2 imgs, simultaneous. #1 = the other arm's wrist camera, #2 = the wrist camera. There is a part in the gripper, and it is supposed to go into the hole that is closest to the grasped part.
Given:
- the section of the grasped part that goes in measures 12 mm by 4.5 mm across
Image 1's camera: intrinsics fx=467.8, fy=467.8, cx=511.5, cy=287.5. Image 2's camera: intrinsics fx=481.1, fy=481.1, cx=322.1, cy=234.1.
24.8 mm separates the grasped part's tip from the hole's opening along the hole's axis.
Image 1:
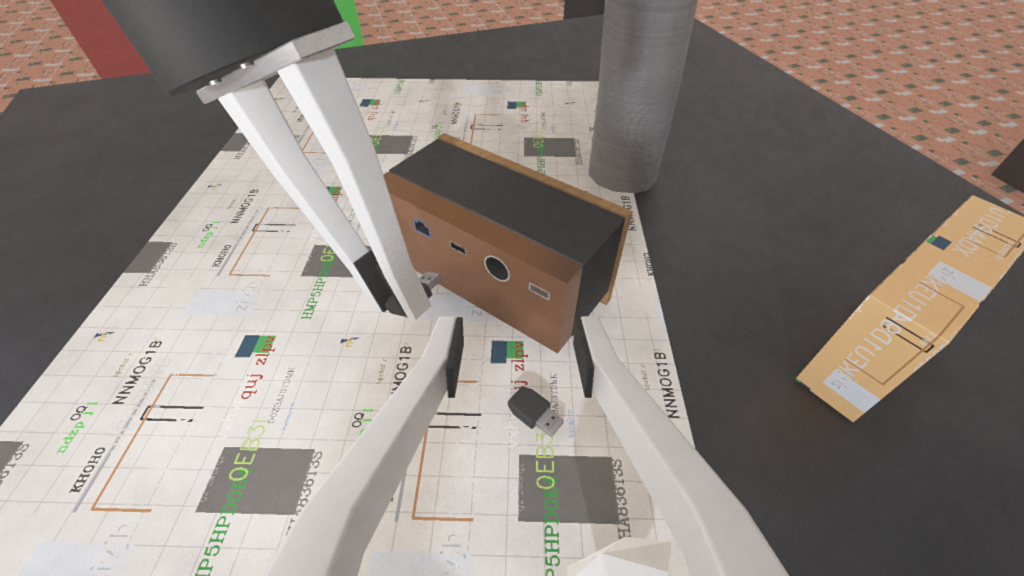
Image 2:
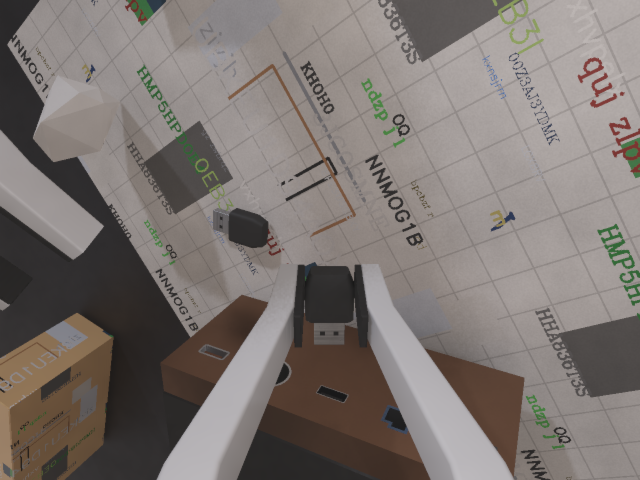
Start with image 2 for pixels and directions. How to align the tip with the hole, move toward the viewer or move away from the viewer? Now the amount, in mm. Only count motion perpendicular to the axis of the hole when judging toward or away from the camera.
toward, 2.3 mm
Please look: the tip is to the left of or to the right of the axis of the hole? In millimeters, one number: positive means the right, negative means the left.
-2.4
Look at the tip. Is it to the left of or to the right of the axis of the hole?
left
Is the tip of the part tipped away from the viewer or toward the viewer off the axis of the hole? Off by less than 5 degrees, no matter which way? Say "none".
none
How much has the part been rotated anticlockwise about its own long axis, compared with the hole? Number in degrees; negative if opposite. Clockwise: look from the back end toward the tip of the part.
25
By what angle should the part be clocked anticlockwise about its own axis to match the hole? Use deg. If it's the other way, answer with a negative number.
-25
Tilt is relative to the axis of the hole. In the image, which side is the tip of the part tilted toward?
Right
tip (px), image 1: (434, 275)
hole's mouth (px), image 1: (458, 248)
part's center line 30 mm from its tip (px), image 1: (398, 307)
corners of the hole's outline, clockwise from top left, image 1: (450, 241), (465, 249), (465, 254), (450, 246)
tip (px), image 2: (329, 341)
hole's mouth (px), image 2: (332, 394)
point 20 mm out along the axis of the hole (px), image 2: (334, 355)
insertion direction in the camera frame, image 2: [-0.04, 0.91, 0.42]
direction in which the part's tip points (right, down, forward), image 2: [0.00, 0.90, 0.43]
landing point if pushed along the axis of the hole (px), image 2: (326, 389)
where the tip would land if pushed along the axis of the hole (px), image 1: (462, 251)
